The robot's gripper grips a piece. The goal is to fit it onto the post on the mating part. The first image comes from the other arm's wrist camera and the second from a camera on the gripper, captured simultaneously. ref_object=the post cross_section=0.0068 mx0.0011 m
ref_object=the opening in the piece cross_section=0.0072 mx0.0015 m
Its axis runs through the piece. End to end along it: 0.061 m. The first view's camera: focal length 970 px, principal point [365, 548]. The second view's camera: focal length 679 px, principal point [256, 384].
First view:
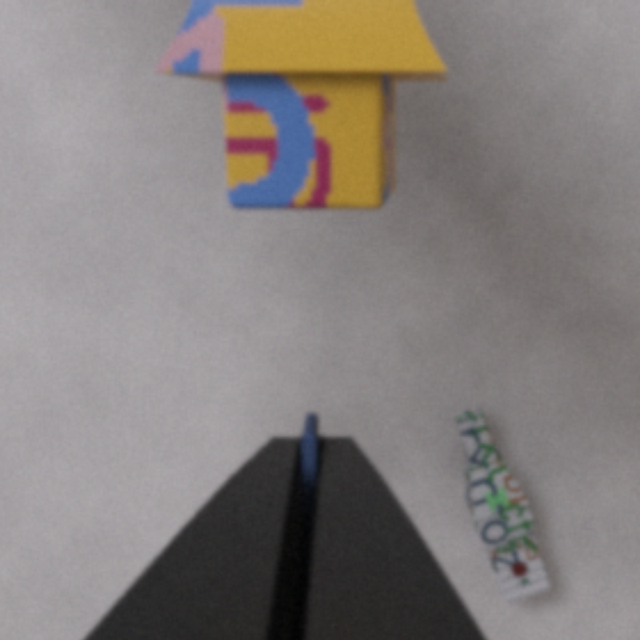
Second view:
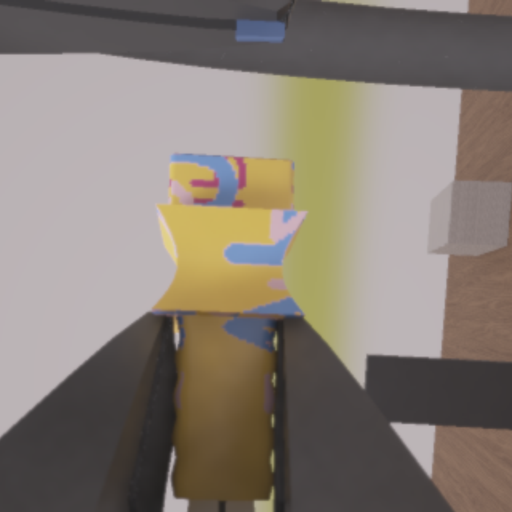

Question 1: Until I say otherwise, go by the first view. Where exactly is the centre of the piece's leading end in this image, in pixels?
[319, 200]
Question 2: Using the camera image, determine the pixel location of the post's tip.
[310, 421]
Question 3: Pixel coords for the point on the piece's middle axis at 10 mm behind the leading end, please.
[316, 55]
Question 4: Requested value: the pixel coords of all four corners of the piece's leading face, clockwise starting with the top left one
[226, 209], [266, 192], [395, 193], [384, 209]
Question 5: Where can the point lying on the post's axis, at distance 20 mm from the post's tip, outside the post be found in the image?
[304, 180]
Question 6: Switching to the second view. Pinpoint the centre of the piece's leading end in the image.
[231, 171]
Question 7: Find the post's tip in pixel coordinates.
[260, 40]
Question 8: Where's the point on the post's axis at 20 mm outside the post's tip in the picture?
[256, 176]
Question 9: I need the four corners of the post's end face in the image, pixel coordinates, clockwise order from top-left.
[236, 37], [284, 38], [284, 43], [236, 42]
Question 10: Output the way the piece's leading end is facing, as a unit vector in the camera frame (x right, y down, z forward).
[0.03, -1.00, 0.08]
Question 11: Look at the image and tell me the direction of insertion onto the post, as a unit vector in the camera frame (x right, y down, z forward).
[0.03, -1.00, 0.08]
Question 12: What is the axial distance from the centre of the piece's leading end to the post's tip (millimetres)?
18.8 mm
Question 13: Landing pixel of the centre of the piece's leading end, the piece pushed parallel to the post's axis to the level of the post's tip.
[235, 45]
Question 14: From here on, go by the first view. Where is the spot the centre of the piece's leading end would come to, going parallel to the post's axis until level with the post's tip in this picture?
[323, 433]
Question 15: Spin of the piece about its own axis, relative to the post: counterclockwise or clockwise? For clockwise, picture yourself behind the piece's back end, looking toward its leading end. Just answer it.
Clockwise
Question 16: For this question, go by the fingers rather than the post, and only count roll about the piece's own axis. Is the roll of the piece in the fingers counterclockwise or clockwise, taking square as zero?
Clockwise
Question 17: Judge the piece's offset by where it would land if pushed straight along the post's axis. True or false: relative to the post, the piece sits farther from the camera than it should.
False
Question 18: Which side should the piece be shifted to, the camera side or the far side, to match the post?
The far side, 3.6 mm.
